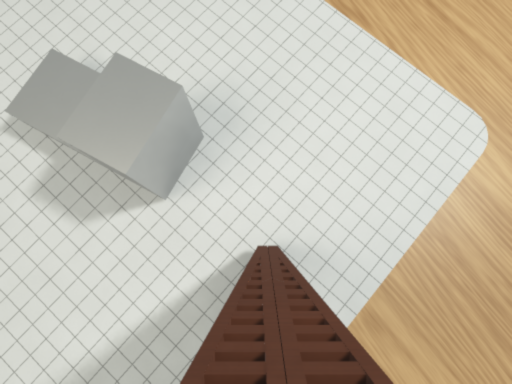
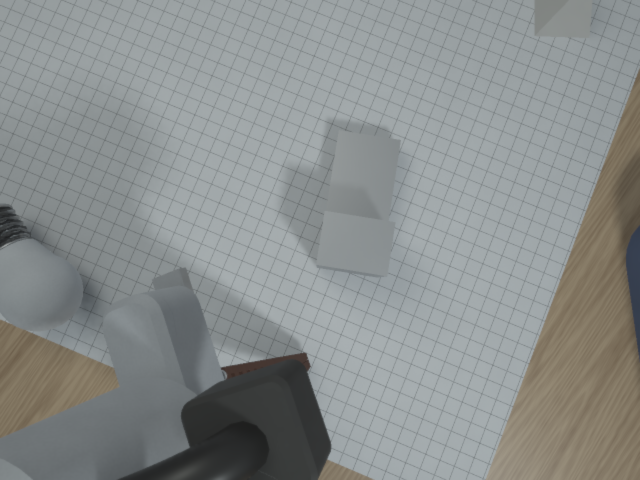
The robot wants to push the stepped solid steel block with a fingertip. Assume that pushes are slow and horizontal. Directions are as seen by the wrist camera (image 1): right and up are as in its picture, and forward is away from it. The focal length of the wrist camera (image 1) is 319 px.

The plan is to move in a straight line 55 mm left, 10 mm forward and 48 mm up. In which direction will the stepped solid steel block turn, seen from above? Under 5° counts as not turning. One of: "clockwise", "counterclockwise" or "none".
none
